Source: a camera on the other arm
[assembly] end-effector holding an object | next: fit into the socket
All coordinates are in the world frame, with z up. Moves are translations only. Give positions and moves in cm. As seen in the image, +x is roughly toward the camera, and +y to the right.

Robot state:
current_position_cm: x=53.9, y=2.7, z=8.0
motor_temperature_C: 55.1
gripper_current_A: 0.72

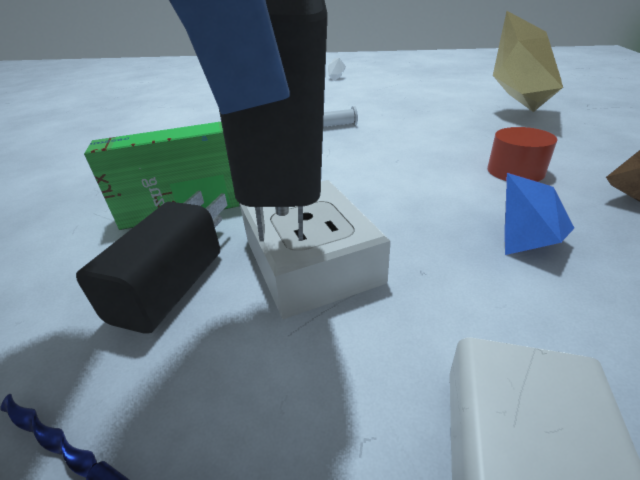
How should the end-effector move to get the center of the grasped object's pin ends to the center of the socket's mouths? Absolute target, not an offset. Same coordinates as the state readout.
x=52.6, y=3.7, z=7.1
